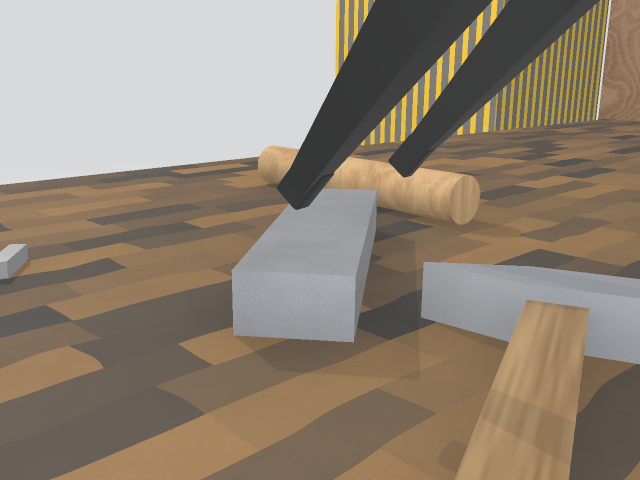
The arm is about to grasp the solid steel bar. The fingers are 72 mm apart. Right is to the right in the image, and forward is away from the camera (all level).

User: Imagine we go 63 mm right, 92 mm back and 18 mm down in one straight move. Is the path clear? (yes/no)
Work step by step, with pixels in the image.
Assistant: Path of the gripper's tip: (352, 180) to (616, 311)
Height above the table: 53 mm to 36 mm
Nothing is in the way.
Answer: yes
